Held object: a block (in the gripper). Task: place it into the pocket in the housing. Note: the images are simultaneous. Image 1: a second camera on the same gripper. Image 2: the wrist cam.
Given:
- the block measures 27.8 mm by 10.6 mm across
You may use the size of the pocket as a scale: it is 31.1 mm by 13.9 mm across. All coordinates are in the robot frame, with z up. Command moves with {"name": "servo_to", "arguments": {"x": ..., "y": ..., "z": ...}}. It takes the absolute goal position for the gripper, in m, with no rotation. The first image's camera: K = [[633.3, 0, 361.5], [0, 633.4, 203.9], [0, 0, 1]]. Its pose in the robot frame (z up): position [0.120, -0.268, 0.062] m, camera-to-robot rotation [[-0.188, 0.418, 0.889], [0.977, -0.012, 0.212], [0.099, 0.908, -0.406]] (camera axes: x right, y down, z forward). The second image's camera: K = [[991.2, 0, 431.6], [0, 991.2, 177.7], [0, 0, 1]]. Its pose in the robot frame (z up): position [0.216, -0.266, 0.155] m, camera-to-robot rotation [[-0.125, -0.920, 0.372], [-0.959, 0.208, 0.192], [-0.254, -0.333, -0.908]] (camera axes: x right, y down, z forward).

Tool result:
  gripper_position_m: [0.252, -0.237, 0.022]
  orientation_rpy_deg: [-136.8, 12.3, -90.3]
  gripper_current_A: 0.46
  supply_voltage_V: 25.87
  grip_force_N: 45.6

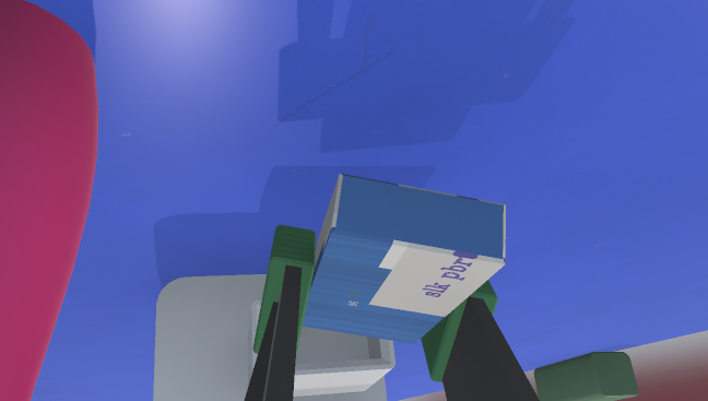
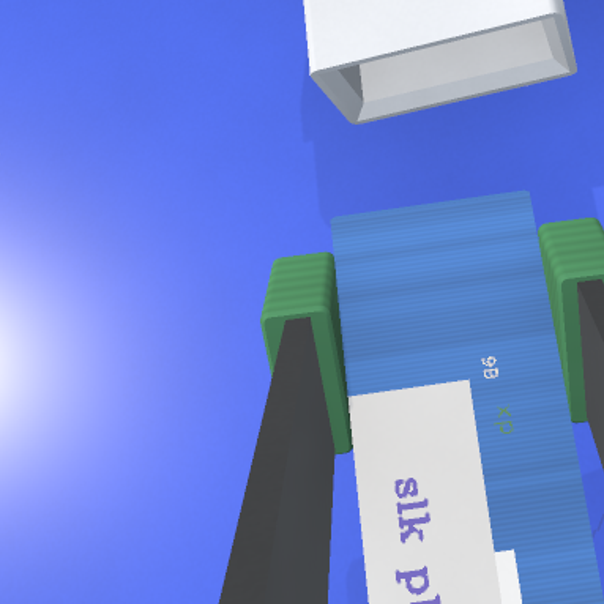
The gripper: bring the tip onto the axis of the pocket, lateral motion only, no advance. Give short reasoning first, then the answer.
Now at [0.252, -0.237, 0.022]
Move by [0.000, -0.005, 0.000]
x: 0.252 + 0.000 = 0.252
y: -0.237 - 0.005 = -0.242
z: 0.022 + 0.000 = 0.022
Answer: {"name": "servo_to", "arguments": {"x": 0.252, "y": -0.242, "z": 0.022}}
